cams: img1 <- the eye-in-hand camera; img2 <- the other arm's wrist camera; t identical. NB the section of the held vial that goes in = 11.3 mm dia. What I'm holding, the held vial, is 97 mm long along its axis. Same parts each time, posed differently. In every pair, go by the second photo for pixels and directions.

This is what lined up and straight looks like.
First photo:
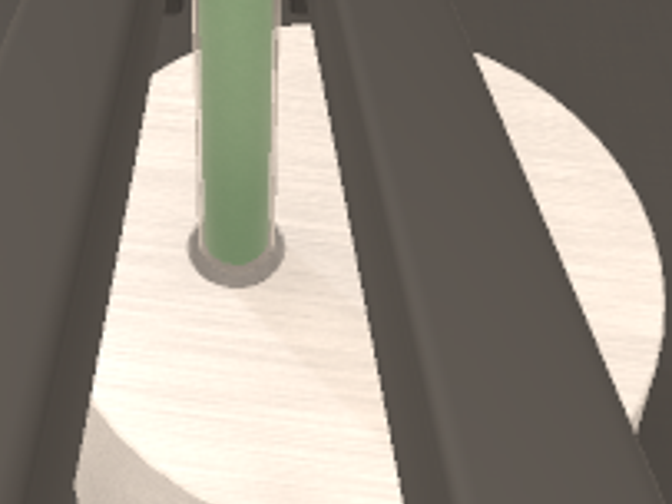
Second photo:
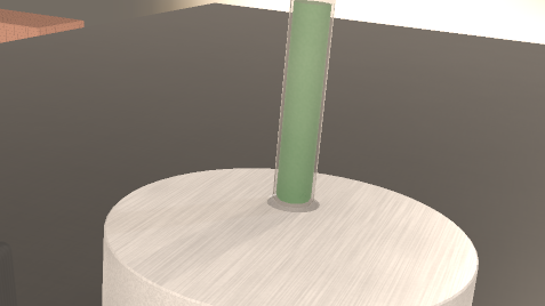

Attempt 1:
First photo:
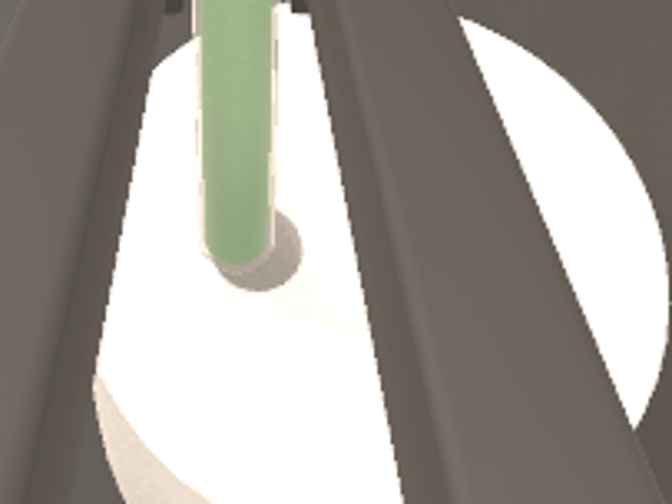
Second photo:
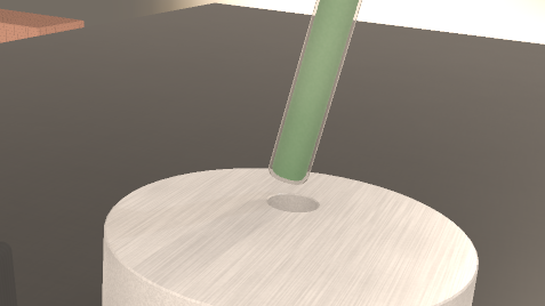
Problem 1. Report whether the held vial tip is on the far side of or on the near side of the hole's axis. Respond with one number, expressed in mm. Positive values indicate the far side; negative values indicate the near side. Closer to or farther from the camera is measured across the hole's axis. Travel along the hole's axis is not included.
4

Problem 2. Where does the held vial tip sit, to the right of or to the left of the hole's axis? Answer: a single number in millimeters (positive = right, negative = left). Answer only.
-2

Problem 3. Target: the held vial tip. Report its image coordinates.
(287, 176)

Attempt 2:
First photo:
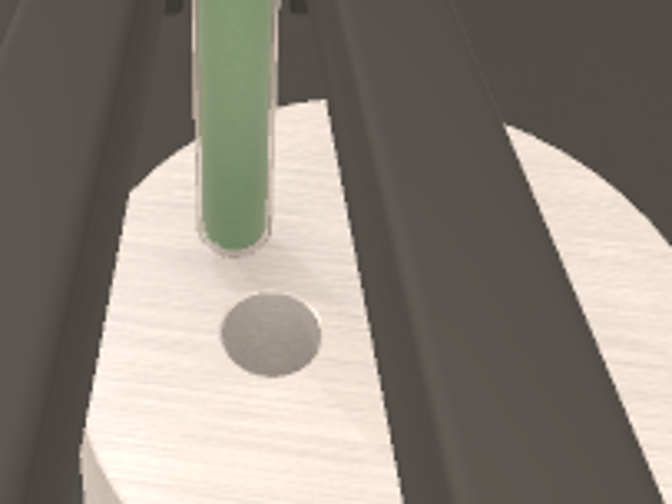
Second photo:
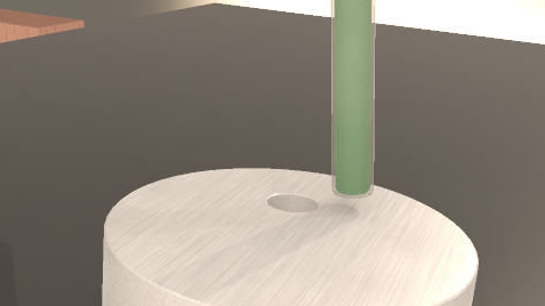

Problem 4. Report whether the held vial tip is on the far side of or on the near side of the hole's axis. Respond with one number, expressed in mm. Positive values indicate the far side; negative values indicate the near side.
3

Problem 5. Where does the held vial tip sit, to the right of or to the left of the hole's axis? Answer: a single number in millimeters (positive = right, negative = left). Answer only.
16

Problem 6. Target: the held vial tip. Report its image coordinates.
(352, 192)

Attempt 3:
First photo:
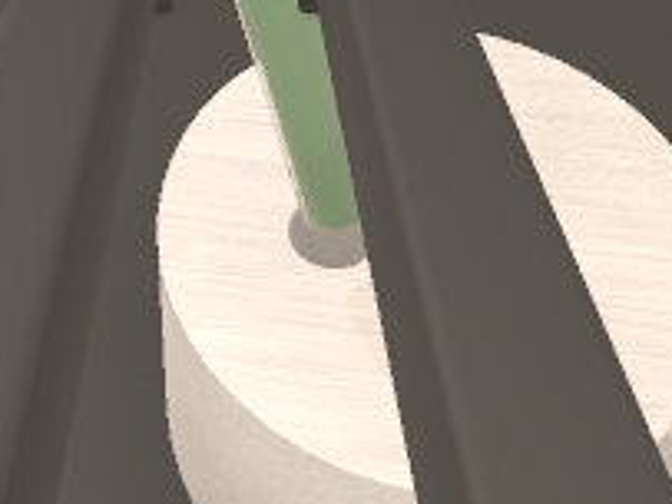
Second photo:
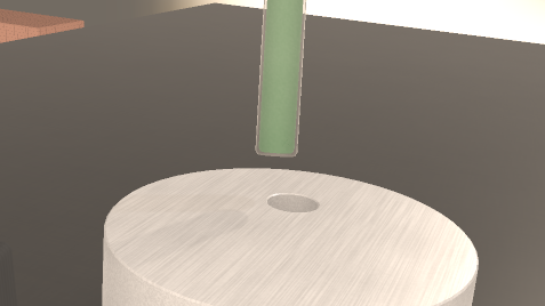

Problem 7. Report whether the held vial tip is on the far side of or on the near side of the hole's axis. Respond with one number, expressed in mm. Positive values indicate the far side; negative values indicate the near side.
1

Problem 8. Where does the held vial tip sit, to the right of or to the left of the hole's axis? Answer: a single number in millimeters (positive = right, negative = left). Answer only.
-6

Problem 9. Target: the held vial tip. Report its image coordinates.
(276, 155)
